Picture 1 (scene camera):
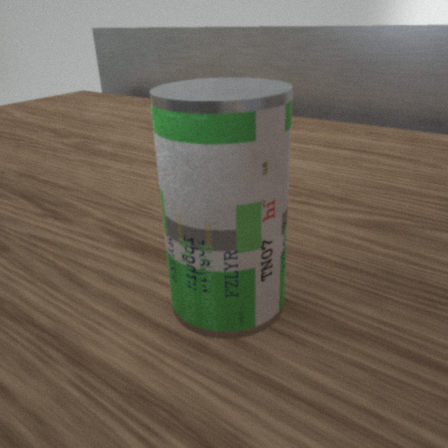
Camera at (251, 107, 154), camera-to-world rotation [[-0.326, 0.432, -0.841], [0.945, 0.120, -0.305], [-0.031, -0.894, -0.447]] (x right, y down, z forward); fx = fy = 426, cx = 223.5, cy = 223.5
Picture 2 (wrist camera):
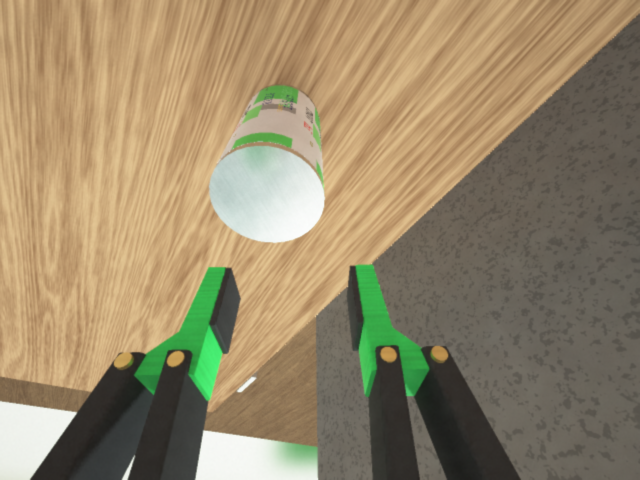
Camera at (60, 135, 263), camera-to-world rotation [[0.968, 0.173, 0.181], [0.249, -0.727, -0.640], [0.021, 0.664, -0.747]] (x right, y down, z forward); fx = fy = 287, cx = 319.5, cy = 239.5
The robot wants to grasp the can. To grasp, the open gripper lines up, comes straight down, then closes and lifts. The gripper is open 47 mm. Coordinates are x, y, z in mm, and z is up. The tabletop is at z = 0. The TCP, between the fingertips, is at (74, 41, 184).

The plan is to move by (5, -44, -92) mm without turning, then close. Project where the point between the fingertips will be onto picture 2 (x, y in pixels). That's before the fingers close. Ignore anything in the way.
(293, 226)

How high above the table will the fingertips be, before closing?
92 mm

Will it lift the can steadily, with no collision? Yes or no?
No

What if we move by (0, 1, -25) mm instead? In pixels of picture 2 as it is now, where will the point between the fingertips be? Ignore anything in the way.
(295, 241)

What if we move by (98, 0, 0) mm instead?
(491, 311)

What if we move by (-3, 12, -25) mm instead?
(293, 222)

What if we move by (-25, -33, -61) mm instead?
(249, 234)

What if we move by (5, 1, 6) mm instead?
(304, 293)

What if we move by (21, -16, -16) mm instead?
(328, 283)

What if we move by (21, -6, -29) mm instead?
(332, 252)

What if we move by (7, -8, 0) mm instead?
(303, 296)
